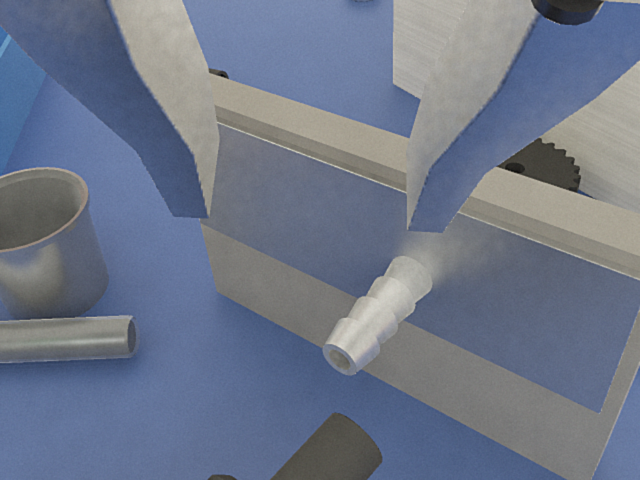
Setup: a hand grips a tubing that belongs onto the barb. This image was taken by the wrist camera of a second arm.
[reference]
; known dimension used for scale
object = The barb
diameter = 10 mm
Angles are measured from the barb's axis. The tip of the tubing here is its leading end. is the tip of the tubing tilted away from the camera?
no
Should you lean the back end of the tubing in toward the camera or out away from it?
toward
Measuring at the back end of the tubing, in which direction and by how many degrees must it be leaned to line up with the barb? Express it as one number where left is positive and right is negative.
-4°
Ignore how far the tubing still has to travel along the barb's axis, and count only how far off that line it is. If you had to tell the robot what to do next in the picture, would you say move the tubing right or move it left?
I'd say move it left.
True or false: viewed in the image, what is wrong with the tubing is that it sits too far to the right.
True
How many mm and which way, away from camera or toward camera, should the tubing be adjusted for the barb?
12 mm toward the camera.
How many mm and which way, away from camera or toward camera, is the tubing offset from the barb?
12 mm away from the camera.
